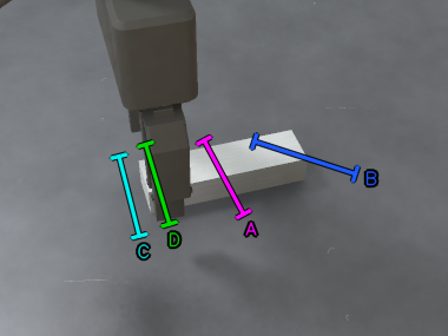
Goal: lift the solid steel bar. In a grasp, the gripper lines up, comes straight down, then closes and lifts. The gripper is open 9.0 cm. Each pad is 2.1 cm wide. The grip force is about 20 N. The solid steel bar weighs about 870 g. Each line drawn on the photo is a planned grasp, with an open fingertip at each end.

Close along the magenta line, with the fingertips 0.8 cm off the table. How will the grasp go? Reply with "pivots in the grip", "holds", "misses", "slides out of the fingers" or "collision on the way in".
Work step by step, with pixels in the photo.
Open fingertips: [204, 140] and [243, 214]
Way in: clear.
The fingers overlap it by 1.6 cm from their tips.
Width at the pads: 3.7 cm
Once gripped, the pads press on it head-on.
Weight: about 870 g
Center of mass: [223, 170], 0.1 cm horizontally from the middle of where it's gripped
The pads can hold that.
Answer: holds
